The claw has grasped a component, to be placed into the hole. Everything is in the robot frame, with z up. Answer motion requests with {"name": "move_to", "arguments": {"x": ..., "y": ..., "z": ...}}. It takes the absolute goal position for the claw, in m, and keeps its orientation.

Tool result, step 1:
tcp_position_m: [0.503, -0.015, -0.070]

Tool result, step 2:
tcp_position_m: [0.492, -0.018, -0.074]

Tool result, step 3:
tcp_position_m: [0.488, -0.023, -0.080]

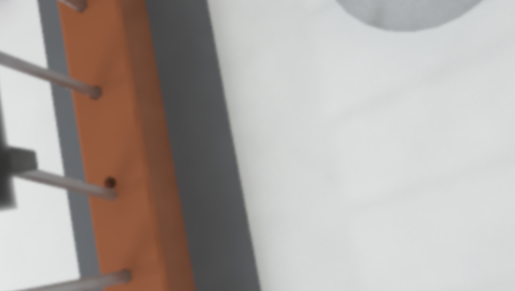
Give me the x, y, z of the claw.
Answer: [0.488, -0.023, -0.080]

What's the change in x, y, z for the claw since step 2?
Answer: [-0.004, -0.005, -0.006]

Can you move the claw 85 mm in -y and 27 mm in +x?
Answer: {"name": "move_to", "arguments": {"x": 0.515, "y": -0.108, "z": -0.080}}
